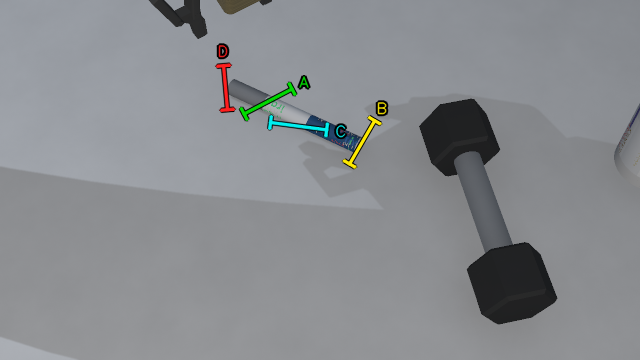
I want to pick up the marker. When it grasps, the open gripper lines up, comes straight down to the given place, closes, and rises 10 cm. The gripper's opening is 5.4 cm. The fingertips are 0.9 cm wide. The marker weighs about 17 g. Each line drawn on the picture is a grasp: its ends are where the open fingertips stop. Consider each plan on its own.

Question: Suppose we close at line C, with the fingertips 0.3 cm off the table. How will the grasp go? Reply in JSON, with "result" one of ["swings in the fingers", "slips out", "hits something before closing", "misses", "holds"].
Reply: {"result": "hits something before closing"}

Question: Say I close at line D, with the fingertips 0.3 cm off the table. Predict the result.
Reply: A finger catches its edge, and pushes it aside.
